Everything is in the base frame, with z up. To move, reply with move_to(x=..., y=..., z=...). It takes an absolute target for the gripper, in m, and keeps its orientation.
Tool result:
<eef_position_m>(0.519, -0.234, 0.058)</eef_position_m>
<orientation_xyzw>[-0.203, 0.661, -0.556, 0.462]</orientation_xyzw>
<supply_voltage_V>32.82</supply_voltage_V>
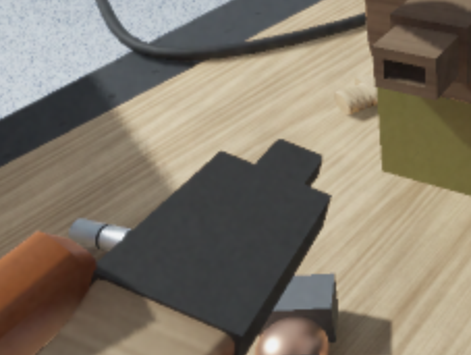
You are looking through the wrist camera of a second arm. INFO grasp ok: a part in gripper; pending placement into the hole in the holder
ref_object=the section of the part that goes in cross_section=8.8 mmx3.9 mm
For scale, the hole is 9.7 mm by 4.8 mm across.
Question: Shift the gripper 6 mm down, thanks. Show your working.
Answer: Now at (0.519, -0.234, 0.058)
Move by (0.000, 0.000, -0.006)
x: 0.519 + 0.000 = 0.519
y: -0.234 + 0.000 = -0.234
z: 0.058 - 0.006 = 0.052
So: move_to(x=0.519, y=-0.234, z=0.052)
